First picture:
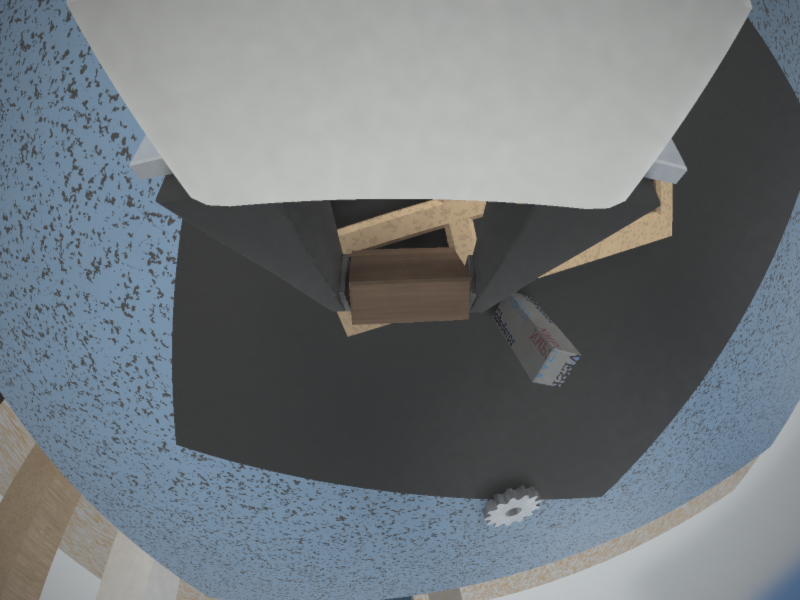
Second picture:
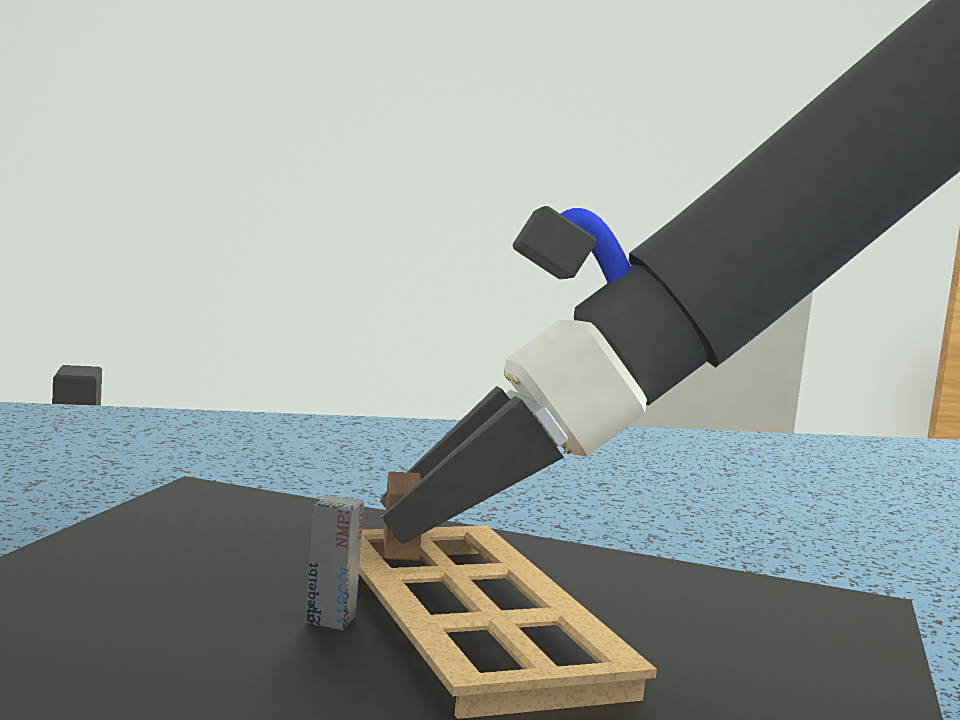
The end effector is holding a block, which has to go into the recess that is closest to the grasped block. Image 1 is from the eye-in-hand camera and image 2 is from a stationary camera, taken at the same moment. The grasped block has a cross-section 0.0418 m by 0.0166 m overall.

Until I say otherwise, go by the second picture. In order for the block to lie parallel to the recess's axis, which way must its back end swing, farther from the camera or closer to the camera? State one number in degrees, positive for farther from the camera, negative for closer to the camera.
-1
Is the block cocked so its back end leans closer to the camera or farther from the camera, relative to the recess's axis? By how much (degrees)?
1 degree farther
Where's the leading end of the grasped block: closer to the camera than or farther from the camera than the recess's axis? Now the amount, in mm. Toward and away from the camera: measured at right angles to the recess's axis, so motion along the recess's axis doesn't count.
0.9 mm closer
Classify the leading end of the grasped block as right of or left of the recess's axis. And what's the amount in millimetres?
0.6 mm right
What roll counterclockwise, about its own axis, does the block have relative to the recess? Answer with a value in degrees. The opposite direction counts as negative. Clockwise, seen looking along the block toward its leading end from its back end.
-16
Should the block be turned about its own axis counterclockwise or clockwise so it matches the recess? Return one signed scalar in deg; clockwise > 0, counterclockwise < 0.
-16
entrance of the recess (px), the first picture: (400, 266)
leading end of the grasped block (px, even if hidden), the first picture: (402, 266)
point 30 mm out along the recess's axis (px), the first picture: (408, 297)
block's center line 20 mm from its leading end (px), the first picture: (407, 286)
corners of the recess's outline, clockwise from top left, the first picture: (341, 261), (445, 228), (455, 271), (357, 301)
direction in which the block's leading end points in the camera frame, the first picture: [-0.10, -0.48, 0.87]
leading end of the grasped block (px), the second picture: (400, 546)
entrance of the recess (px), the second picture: (399, 549)
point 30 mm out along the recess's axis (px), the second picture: (404, 491)
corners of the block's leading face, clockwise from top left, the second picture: (385, 534), (414, 535), (417, 560), (386, 558)
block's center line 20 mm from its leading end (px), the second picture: (403, 507)
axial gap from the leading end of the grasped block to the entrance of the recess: 1.9 mm
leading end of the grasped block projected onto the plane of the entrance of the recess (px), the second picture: (400, 550)
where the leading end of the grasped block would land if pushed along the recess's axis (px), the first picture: (402, 264)
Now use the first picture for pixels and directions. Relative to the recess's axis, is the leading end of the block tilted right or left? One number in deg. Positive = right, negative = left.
1
